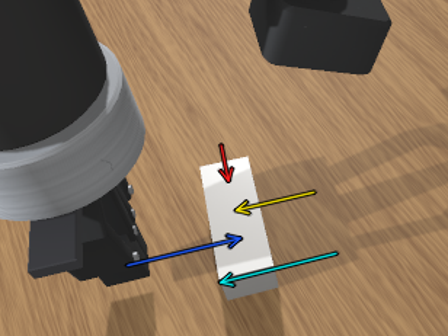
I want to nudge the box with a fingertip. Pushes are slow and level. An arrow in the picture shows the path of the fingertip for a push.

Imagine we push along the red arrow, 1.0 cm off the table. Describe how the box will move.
It slides along with almost no turn.

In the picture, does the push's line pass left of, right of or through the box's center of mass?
Through it

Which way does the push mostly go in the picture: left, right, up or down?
down

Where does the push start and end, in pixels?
From (221, 145) to (228, 180)
